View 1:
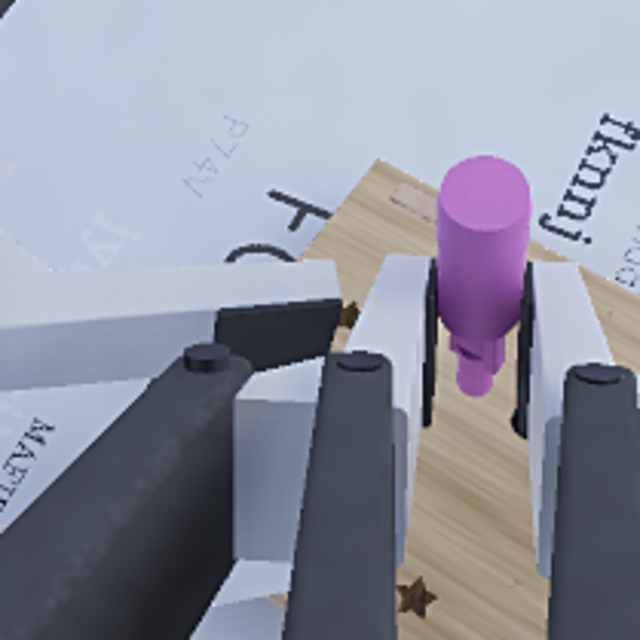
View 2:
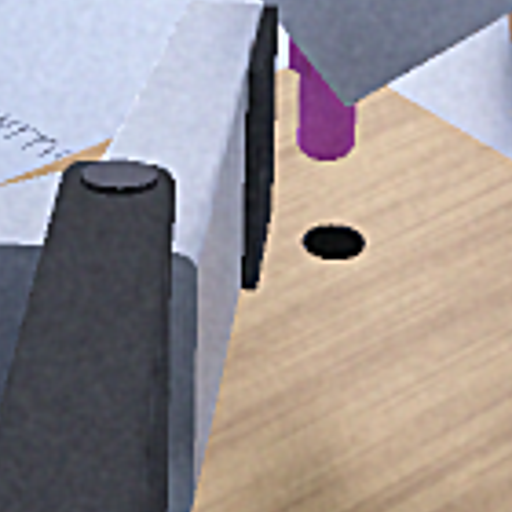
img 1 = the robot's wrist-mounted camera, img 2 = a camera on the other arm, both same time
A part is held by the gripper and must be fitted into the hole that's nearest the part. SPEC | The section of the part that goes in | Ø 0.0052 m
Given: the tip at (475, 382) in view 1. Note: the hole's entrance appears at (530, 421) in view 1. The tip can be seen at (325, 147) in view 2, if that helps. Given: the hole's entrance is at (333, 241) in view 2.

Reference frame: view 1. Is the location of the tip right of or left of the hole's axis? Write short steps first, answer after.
Tip at (475, 382), hole at (530, 421)
Gap along the axis ≈ 16.0 mm
Pushed straight in, it lands at (472, 427)
Its miss has a component of 56.8 px left
Scale that way ≈ 6.64 px/mm
Offset = 56.8 / 6.64 = 8.6 mm
Answer: Left

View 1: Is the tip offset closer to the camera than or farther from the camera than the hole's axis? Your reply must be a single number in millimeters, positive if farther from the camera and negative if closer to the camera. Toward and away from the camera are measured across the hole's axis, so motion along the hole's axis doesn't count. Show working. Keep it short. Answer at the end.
View 1: tip at (475, 382), hole at (530, 421)
View 2: tip at (325, 147), hole at (333, 241)
Let g be the gap along the axis, d the offset away from view 1's camera, and s the offset to the right in view 1
s ≈ -8.6 mm
In view 1 it looks 4.3 mm out along the axis: 0.41 g + 0.91 d + 0.04 s = 4.3
In view 2 it looks 8.3 mm out along the axis: 0.83 g + 0.2 d + 0.53 s = 8.3
Solving: g = 16.0 mm, d = -2.1 mm
Answer: -2.1

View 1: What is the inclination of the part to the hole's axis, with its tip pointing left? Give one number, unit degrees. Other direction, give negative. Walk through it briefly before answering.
Tip at (475, 382)
30 mm back along its center line: (480, 278)
If it were straight, that would be at (480, 278)
The difference has a component of 0.0 px right
At about 8.1 px/mm, that's 0.0 / 8.1 = 0.0 mm
Its tail end leans asin(0.0 / 30) = 0° that way
Answer: 0
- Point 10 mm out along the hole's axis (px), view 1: (534, 393)
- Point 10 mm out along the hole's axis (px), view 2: (337, 152)
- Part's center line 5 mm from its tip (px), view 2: (327, 98)
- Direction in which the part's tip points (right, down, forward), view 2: [-0.02, 0.90, 0.43]
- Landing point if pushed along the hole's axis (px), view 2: (318, 295)
